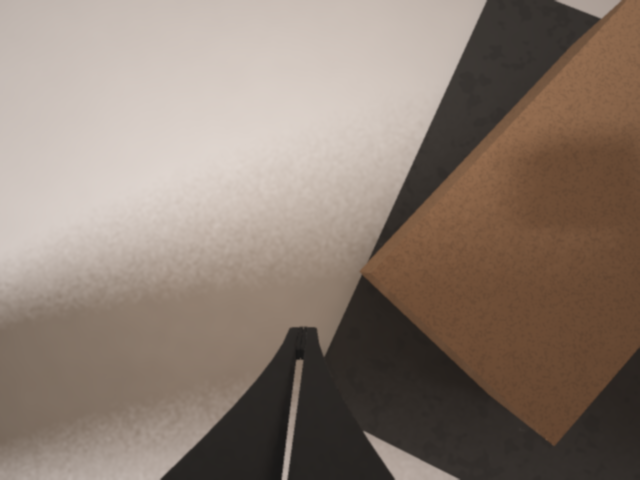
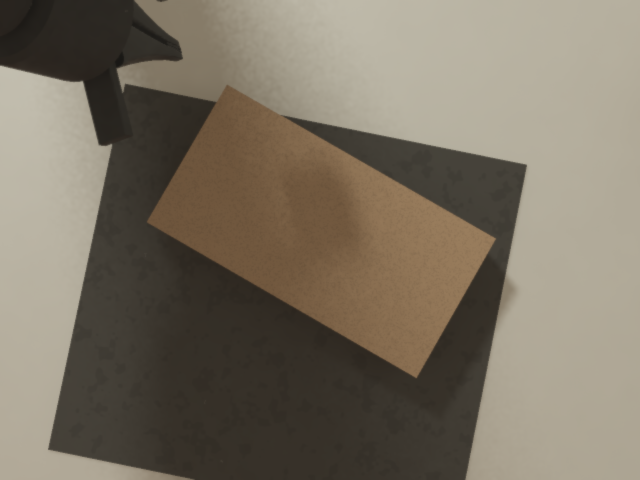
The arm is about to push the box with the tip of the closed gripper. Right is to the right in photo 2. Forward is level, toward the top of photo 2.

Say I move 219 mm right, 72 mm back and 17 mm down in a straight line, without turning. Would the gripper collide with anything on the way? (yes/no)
no
